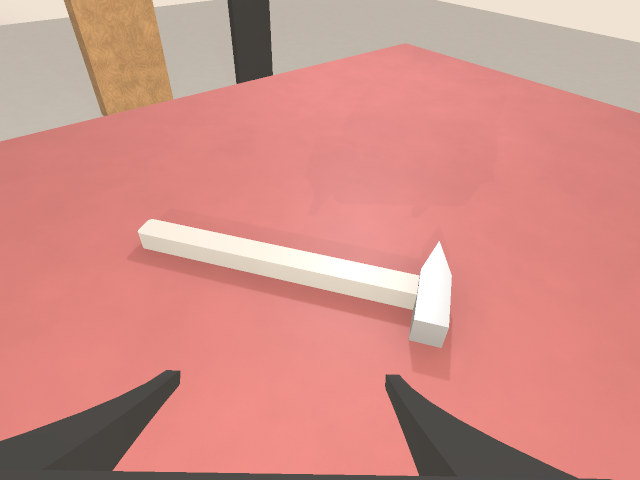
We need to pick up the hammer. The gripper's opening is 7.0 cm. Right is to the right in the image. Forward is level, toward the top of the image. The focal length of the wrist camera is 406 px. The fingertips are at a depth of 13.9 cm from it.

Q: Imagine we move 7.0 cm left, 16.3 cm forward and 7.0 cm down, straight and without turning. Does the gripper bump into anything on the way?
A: No.

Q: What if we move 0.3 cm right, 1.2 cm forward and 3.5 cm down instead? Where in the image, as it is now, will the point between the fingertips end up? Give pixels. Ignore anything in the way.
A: [295, 398]

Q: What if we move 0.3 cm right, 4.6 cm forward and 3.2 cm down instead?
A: [298, 327]
